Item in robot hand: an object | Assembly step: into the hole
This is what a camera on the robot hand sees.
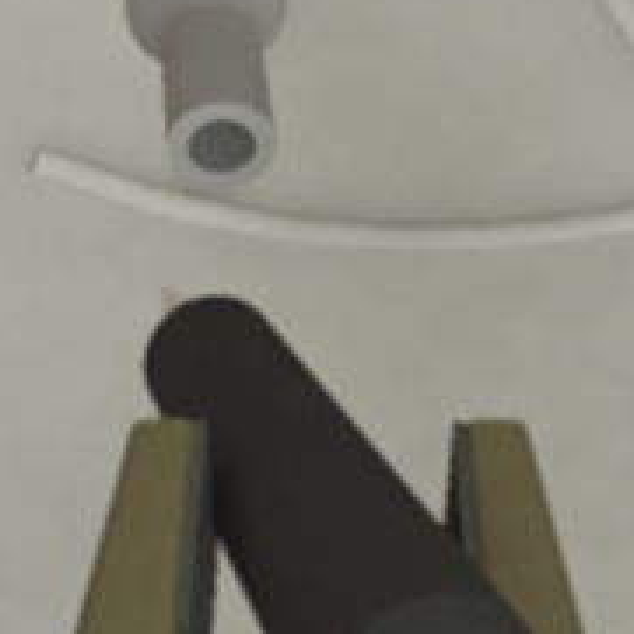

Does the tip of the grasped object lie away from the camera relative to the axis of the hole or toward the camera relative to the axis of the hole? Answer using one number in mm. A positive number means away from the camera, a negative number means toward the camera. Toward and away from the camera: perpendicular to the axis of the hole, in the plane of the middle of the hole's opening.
-6
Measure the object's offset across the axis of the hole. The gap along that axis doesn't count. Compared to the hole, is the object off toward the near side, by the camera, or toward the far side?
Toward the near side, 6 mm.
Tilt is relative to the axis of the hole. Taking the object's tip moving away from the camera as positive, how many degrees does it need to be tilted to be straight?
-29°
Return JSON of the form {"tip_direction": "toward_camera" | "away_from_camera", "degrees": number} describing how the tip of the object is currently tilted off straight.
{"tip_direction": "away_from_camera", "degrees": 29}
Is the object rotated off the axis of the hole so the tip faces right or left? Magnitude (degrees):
Left, 10°
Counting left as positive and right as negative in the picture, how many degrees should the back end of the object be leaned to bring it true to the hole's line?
10°
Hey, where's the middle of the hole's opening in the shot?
[221, 146]
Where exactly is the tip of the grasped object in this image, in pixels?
[168, 294]
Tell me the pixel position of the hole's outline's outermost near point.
[220, 119]
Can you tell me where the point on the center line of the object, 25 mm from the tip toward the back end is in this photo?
[219, 373]
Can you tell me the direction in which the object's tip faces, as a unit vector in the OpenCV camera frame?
[-0.29, -0.19, 0.94]
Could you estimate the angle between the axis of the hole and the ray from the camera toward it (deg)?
40°
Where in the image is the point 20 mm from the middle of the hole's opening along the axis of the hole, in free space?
[233, 256]
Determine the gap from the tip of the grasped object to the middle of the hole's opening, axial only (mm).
30 mm
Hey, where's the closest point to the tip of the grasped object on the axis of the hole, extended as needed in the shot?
[241, 323]
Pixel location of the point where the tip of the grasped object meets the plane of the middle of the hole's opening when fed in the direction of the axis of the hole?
[158, 116]
